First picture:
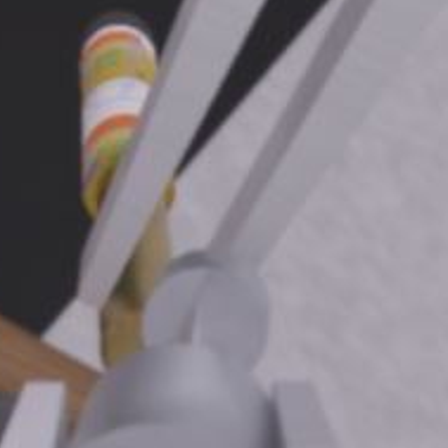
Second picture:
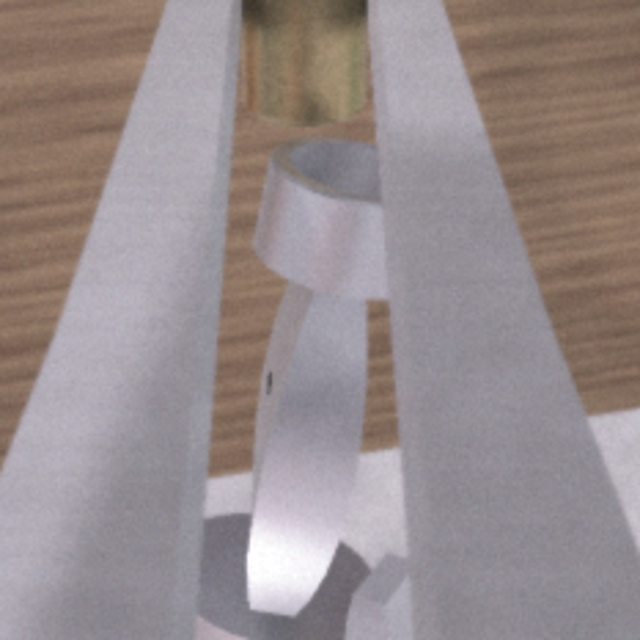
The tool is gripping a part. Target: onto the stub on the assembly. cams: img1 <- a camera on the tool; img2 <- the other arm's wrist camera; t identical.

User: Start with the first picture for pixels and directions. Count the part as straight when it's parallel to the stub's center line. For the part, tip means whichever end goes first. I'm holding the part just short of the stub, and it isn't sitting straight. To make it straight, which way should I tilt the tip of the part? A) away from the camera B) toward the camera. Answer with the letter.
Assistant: B
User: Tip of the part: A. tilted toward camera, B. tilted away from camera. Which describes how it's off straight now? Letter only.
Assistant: B
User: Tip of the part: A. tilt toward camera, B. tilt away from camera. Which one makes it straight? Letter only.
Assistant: A
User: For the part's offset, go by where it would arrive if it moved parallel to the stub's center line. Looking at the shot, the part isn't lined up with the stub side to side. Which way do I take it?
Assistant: Left
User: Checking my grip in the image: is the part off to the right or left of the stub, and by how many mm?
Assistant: Right, 9.3 mm
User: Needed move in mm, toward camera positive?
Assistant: -6.2 mm
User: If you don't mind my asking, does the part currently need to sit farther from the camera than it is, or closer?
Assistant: farther
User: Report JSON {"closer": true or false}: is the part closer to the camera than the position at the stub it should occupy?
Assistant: {"closer": true}
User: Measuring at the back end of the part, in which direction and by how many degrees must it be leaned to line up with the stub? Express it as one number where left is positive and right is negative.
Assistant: -8°
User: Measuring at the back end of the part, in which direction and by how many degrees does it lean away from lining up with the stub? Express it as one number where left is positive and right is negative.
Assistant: +8°
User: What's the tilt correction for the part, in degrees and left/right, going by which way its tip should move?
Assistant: 8° left
